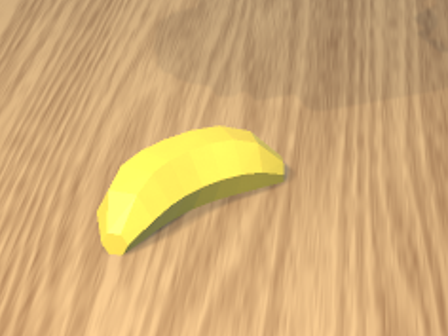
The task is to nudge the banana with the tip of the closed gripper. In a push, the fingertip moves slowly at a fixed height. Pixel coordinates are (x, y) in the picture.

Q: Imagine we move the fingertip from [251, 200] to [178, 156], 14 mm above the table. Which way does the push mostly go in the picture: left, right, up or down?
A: left

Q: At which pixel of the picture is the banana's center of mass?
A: [183, 179]

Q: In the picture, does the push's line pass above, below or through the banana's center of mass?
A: Above it

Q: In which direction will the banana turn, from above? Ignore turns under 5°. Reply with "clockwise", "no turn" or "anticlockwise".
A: anticlockwise
